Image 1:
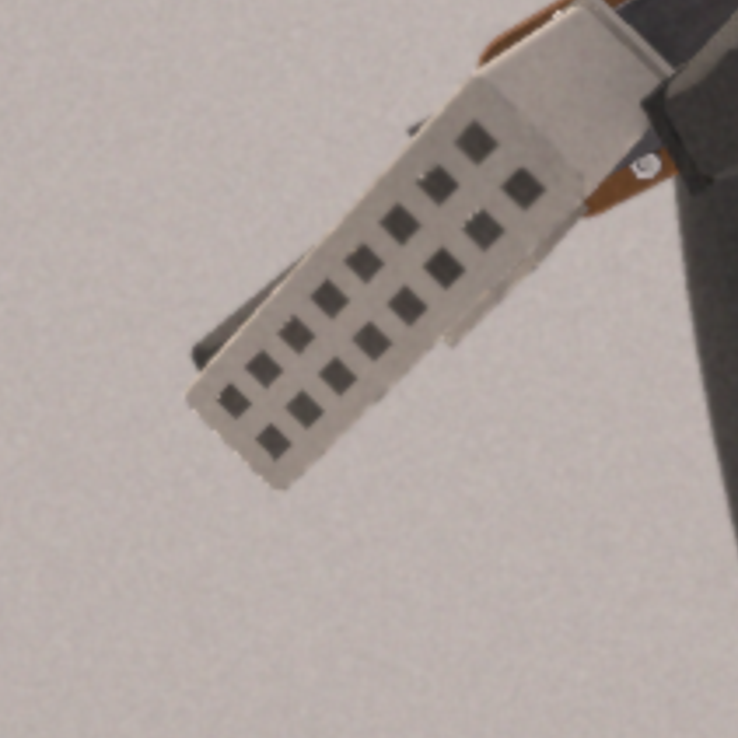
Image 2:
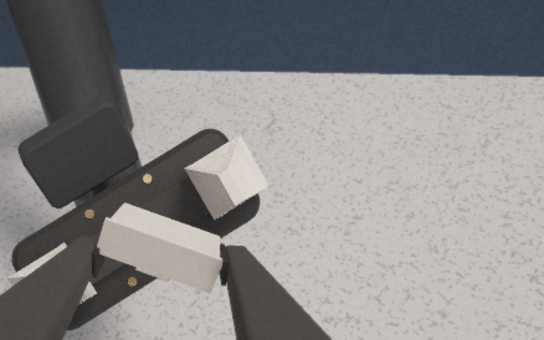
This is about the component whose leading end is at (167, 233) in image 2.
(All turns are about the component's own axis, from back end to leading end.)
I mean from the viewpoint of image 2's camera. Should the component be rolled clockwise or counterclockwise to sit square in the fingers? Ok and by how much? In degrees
16° counterclockwise
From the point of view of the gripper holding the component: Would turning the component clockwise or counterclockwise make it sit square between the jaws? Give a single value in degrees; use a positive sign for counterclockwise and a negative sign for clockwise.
16
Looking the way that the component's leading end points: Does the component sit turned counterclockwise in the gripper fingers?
no
